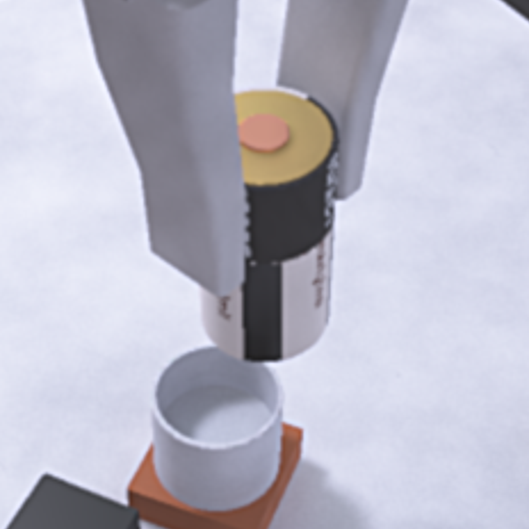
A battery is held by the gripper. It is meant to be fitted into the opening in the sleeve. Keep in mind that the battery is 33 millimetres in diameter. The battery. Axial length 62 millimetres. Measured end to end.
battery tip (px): (264, 312)
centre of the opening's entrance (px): (217, 393)
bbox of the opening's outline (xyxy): [155, 346, 278, 443]
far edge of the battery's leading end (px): (265, 264)
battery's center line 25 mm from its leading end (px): (264, 246)
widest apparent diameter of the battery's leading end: 128 px
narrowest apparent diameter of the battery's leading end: 99 px
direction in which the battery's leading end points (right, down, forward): [0.02, 0.60, 0.80]
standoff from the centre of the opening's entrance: 34 mm
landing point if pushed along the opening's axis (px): (260, 394)
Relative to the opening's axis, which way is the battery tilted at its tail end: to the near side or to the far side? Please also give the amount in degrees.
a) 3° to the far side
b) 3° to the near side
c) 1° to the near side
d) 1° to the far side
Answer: b
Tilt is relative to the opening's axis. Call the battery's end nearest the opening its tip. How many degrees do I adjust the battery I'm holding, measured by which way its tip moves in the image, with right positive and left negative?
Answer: -2°
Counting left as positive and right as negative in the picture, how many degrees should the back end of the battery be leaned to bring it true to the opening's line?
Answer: -2°
